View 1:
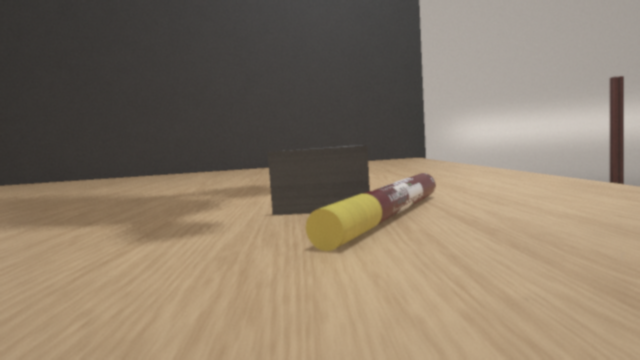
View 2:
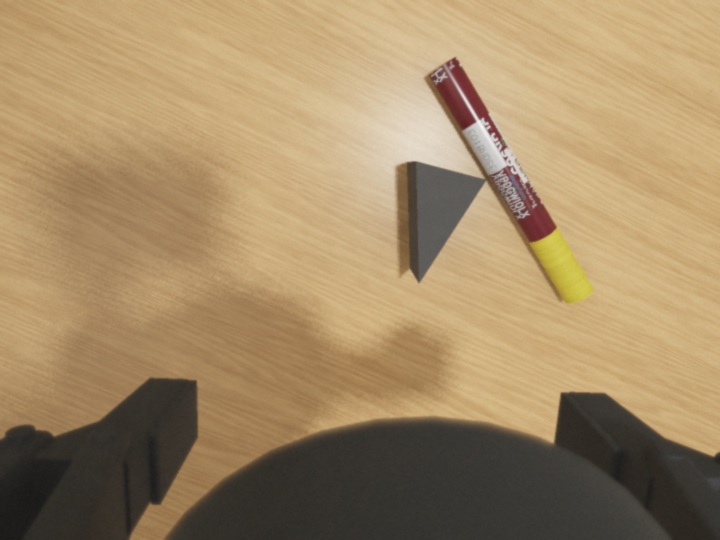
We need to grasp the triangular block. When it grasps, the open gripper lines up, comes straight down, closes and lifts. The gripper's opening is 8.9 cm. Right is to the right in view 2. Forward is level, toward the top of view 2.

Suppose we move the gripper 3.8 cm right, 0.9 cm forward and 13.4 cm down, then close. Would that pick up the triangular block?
Yes

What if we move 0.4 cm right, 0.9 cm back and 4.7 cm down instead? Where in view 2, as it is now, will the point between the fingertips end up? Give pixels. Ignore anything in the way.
[381, 372]

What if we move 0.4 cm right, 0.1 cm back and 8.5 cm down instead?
[377, 316]
